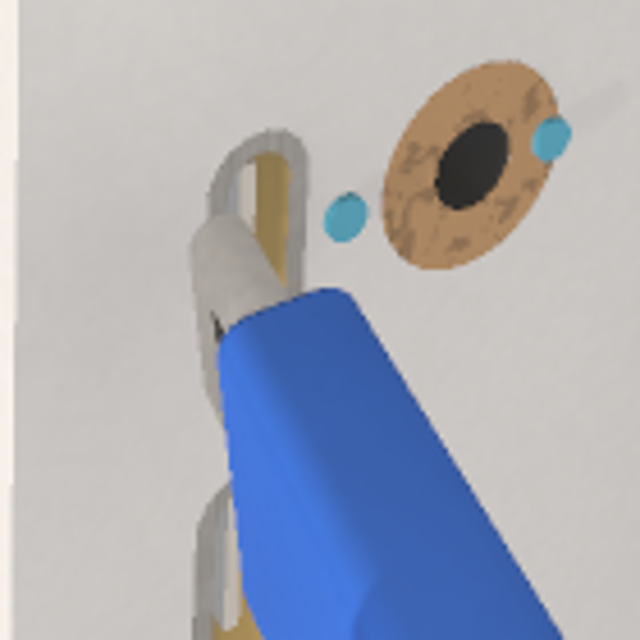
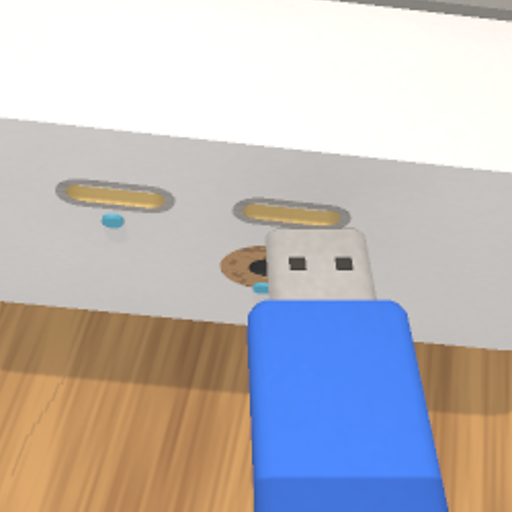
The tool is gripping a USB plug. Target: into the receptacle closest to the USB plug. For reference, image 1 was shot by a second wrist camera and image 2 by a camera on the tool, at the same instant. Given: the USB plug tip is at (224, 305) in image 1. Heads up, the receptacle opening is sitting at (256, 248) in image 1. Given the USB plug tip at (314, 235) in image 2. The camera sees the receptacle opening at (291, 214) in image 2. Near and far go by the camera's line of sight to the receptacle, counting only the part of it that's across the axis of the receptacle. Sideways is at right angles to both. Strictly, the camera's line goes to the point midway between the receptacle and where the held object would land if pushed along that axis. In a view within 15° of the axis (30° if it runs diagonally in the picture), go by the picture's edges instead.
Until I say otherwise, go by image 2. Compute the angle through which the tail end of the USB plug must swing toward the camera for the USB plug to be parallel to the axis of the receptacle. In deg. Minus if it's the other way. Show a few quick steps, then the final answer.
Tip at (314, 235)
10 mm back along its center line: (330, 358)
If it were straight, that would be at (321, 367)
The difference has a component of 7.4 px toward the camera
At about 4.93 px/mm, that's 7.4 / 4.93 = 1.5 mm
Its tail end leans asin(1.5 / 10) = 9° that way, so its tip points away from the camera
Final answer: -9
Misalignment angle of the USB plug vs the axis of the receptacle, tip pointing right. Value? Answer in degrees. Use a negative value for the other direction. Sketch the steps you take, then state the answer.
Tip at (314, 235)
10 mm back along its center line: (330, 358)
If it were straight, that would be at (321, 367)
The difference has a component of 8.4 px right
At about 13.73 px/mm, that's 8.4 / 13.73 = 0.6 mm
Its tail end leans asin(0.6 / 10) = 3° that way, so its tip points left
Final answer: -3
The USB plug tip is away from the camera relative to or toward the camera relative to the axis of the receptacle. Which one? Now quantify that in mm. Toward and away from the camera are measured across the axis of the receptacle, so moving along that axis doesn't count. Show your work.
Image 2: tip at (314, 235), receptacle at (291, 214)
Image 1: tip at (224, 305), receptacle at (256, 248)
Let g be the gap along the axis, d the offset away from image 2's camera, and s the offset to the right in image 2
s ≈ 1.9 mm
In image 2 it looks 1.6 mm out along the axis: 0.89 g + 0.45 d - 0.01 s = 1.6
In image 1 it looks -2.2 mm across the axis (right is positive): 0.93 d + 0.36 s = -2.2
Solving: g = 3.4 mm, d = -3.1 mm
Final answer: toward, 3.1 mm
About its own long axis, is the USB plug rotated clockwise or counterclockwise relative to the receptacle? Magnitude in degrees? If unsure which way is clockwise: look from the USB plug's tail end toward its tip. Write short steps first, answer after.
Across its tip, its midline runs from (265, 235) to (364, 235)
Matched to the receptacle, that would run from (266, 231) to (363, 239)
So it's rolled about 7° counterclockwise
Final answer: counterclockwise, 7°
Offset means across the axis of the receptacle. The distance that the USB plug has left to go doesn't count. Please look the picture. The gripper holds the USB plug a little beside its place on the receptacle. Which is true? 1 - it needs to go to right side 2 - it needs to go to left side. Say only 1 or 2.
2
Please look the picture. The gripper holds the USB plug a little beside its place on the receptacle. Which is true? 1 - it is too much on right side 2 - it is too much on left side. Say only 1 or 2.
1
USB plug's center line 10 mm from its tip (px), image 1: (328, 504)
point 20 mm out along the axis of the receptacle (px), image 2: (300, 484)
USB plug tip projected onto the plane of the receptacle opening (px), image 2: (312, 197)
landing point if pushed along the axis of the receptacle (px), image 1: (183, 250)
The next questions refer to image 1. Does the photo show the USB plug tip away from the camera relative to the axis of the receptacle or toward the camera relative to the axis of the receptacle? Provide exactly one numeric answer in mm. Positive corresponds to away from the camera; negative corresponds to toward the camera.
-2.9
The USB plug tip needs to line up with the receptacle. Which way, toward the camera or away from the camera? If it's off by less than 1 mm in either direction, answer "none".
away
